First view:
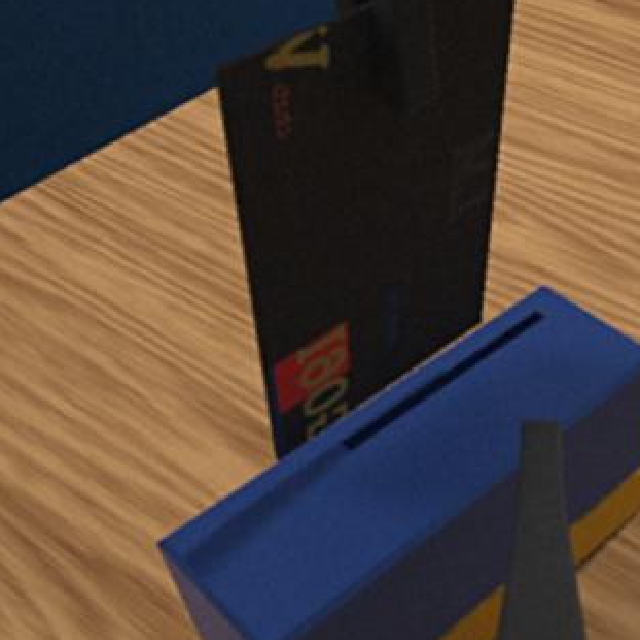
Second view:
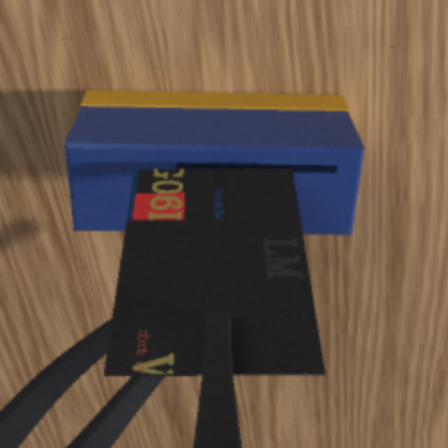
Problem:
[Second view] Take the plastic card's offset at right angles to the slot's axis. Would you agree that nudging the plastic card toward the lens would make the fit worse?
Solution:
Yes
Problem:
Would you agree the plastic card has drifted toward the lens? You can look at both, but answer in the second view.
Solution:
Yes
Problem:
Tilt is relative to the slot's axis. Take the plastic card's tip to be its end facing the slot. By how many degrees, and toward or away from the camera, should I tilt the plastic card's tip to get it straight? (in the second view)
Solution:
9 degrees, away from the camera.
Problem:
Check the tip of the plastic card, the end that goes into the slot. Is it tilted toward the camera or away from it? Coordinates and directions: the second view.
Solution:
Toward the camera
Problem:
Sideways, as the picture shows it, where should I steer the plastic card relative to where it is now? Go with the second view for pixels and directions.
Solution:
Further right
